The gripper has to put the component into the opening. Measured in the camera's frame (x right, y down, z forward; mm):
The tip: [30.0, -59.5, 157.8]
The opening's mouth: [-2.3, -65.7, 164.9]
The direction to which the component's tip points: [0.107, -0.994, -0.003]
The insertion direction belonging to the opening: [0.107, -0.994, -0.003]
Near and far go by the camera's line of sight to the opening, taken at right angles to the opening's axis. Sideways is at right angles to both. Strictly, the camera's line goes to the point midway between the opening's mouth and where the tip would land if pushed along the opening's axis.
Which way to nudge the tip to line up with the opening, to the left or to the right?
left
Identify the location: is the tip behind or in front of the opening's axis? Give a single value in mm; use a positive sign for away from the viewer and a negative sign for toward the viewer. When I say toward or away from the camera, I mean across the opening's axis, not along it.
-5.7
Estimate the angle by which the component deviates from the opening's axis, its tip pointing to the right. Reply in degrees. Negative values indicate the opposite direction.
0.0
